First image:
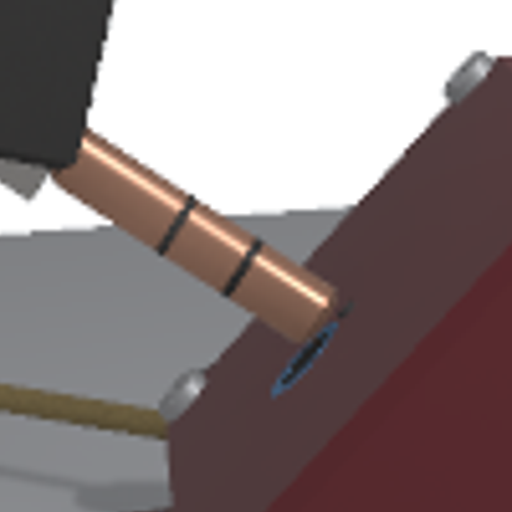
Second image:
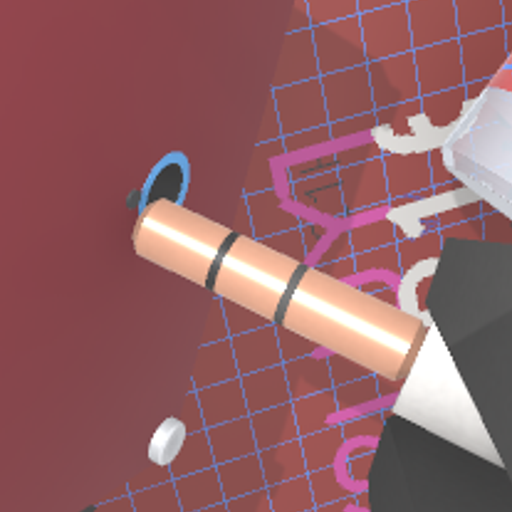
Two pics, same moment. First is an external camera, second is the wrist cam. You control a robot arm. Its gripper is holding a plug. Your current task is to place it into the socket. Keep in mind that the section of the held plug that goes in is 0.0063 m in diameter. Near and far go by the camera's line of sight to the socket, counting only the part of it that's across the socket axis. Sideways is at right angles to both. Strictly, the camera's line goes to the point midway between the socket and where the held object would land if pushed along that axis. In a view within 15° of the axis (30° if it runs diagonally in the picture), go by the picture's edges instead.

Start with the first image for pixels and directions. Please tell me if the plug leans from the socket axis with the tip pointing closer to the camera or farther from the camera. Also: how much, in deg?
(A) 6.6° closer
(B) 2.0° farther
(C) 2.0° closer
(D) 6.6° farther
A
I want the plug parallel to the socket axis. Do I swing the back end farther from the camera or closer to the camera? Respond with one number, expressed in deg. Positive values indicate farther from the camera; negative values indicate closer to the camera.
-6.6
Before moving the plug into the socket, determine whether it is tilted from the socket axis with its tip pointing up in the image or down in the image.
up
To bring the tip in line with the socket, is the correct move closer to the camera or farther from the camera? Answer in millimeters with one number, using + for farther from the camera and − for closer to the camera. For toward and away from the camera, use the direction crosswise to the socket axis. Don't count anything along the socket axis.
-2.3
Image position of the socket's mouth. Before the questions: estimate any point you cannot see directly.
(304, 359)
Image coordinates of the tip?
(324, 321)
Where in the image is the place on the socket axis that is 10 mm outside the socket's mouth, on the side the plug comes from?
(227, 290)
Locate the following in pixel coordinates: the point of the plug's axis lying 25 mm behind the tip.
(106, 179)
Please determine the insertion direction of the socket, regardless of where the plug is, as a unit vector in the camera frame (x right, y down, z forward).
[0.75, 0.62, 0.23]
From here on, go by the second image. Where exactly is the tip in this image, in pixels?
(143, 222)
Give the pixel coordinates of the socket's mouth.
(164, 192)
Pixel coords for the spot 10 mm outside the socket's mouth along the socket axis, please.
(245, 225)
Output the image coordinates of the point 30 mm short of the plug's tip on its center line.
(417, 354)
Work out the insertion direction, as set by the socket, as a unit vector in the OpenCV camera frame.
[-0.83, -0.34, 0.45]
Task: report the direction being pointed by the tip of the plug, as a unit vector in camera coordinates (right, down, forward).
[-0.87, -0.41, 0.28]
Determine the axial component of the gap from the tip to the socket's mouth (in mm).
0.6 mm
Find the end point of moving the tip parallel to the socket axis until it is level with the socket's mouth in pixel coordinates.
(139, 220)
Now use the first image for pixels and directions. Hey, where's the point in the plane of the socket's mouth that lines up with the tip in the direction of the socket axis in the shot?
(328, 325)
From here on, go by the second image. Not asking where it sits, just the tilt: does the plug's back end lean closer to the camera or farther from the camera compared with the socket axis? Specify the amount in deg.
farther, 10.6°
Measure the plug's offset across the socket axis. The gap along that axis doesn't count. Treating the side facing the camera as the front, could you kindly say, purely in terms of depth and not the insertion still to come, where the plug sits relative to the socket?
In front of it
